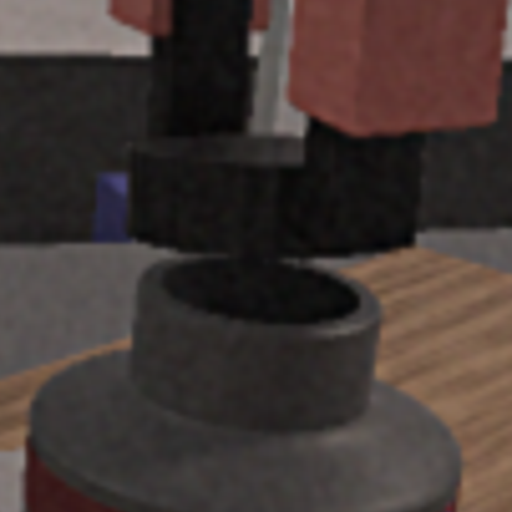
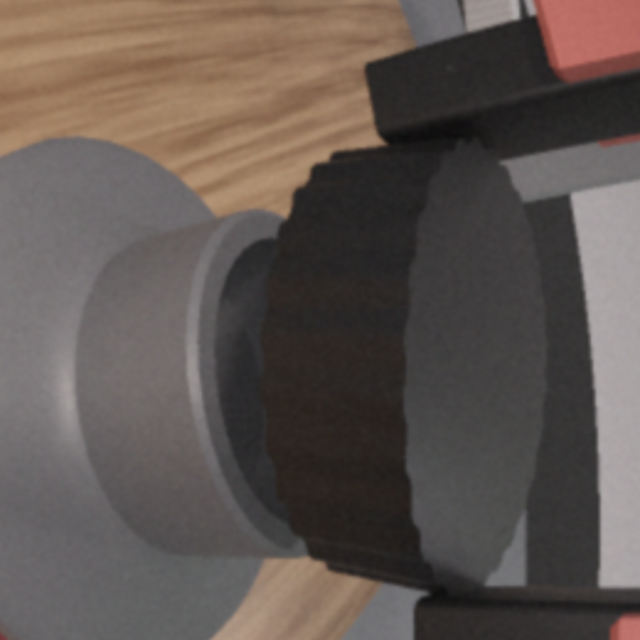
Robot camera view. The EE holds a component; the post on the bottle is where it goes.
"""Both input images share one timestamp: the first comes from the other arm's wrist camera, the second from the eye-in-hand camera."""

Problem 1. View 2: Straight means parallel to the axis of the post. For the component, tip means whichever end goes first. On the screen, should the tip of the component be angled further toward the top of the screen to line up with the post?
No
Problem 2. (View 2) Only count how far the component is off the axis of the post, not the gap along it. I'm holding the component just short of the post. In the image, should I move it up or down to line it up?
down
